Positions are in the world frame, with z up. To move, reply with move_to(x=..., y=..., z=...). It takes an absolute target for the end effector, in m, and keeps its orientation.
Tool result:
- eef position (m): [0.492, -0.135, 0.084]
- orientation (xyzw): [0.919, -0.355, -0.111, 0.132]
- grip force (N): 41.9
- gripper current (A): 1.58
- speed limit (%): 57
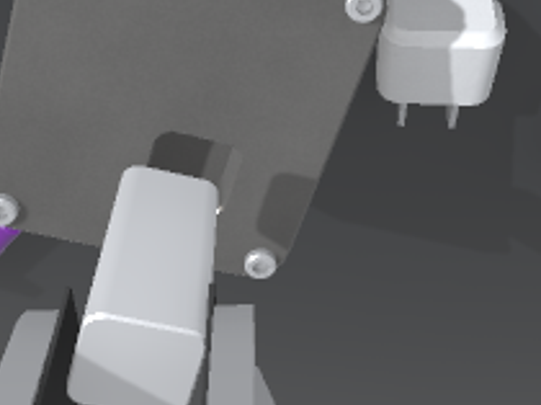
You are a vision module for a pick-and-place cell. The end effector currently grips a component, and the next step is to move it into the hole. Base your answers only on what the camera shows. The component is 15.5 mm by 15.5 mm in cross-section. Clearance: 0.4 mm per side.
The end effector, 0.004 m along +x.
move_to(x=0.496, y=-0.135, z=0.084)
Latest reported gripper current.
1.58 A
